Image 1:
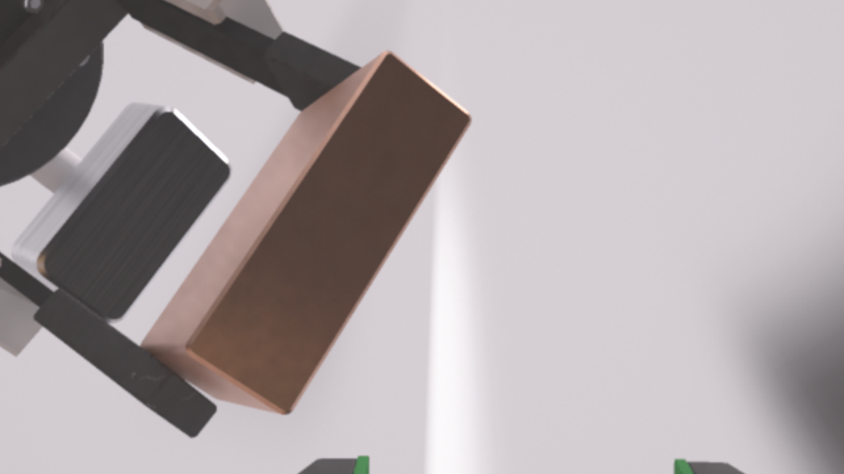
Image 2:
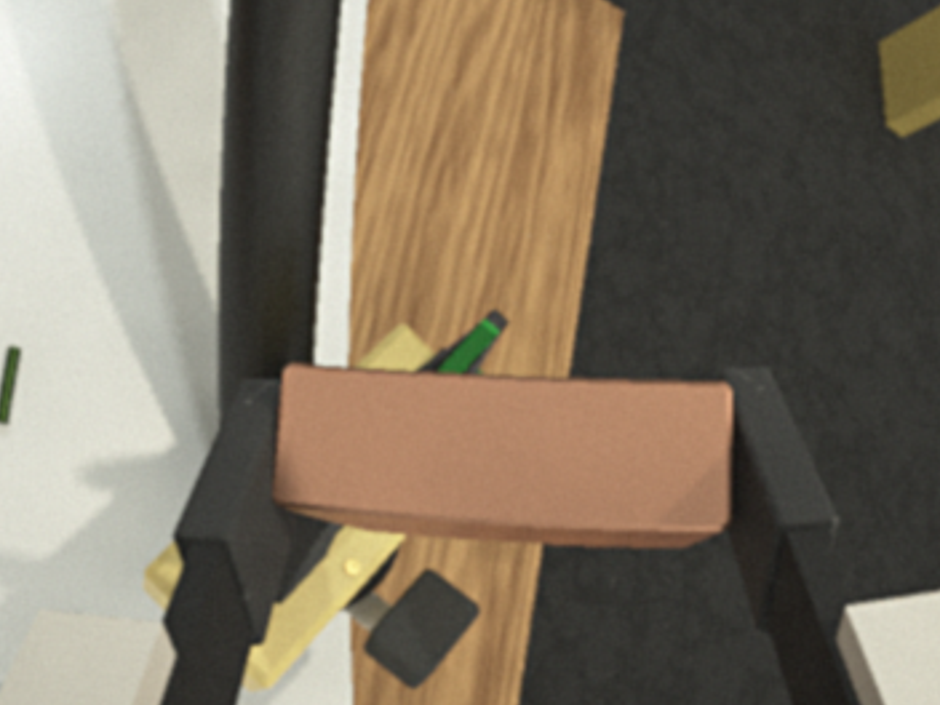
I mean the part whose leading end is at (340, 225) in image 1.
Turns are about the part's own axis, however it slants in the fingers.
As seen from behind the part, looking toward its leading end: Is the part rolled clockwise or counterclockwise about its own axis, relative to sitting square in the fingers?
clockwise

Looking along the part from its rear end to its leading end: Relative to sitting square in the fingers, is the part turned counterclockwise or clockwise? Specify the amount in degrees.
clockwise, 5°

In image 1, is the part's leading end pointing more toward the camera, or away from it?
toward

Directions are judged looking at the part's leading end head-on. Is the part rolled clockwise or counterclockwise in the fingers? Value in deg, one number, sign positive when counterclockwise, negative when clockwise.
+5
